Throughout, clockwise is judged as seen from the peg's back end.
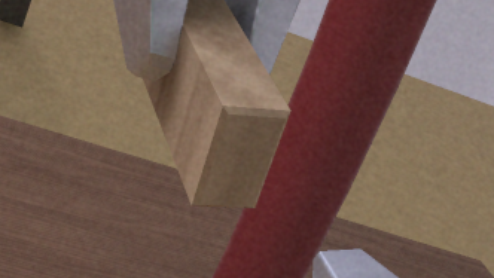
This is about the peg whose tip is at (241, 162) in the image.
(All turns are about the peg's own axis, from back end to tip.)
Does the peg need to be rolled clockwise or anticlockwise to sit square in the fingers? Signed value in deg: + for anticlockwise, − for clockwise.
11
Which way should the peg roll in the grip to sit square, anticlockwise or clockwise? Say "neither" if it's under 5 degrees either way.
Anticlockwise
